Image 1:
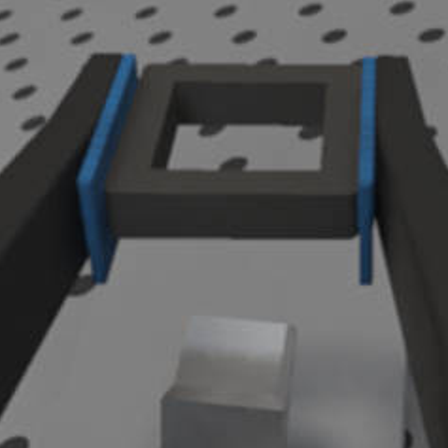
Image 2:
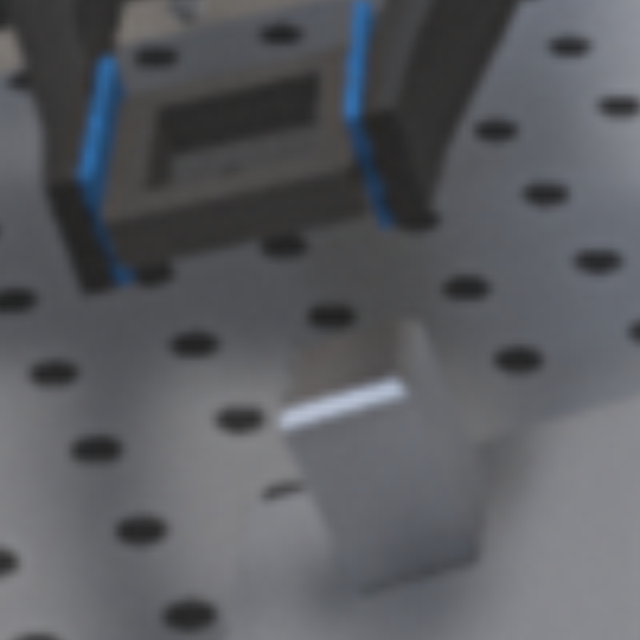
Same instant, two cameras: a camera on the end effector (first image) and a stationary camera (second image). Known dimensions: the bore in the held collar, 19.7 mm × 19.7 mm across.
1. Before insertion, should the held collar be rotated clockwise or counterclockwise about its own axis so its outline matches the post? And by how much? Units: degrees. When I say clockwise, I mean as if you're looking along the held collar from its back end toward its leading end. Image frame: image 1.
clockwise, 2 degrees
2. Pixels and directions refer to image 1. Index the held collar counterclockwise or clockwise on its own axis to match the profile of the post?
clockwise
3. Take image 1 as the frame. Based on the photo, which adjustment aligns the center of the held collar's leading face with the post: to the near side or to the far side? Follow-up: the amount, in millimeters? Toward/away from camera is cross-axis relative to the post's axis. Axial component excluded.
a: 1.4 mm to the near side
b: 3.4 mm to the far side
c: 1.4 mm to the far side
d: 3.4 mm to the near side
d
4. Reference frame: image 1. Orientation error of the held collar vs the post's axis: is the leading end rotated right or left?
right
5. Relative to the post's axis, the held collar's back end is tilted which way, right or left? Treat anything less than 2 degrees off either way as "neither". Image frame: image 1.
left
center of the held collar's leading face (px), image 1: (246, 168)
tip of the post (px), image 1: (232, 353)
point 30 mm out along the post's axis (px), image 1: (241, 174)
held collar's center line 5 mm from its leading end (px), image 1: (244, 135)
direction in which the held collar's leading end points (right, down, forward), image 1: [-0.02, 0.85, 0.52]
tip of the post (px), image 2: (345, 364)
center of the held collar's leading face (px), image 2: (250, 181)
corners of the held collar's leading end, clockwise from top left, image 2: (139, 145), (378, 91), (368, 218), (117, 274)
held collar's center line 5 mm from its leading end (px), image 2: (238, 144)
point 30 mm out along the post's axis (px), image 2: (249, 154)
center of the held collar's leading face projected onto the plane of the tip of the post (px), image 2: (341, 380)
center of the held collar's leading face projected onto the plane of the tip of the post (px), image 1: (236, 335)
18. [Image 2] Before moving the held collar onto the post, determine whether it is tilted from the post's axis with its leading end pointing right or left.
left
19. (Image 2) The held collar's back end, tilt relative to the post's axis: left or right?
right
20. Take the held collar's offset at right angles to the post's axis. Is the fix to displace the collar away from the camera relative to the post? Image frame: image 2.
Yes
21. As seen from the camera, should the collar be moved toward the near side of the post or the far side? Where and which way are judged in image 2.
far
